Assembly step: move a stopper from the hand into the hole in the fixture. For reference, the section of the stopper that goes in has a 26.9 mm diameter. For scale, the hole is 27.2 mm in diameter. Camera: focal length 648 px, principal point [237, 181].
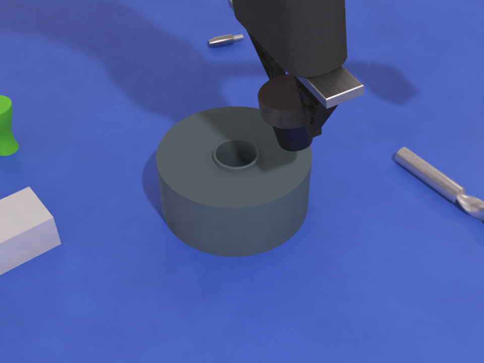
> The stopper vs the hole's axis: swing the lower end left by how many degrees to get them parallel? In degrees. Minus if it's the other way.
+8

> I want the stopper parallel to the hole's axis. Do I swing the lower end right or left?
Left

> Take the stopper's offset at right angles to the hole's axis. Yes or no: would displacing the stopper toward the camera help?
No

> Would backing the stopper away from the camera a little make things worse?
No
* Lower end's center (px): [295, 140]
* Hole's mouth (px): [236, 153]
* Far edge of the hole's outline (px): [237, 139]
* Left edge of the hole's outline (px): [215, 152]
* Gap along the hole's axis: 21 mm
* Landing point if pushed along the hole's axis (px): [293, 165]
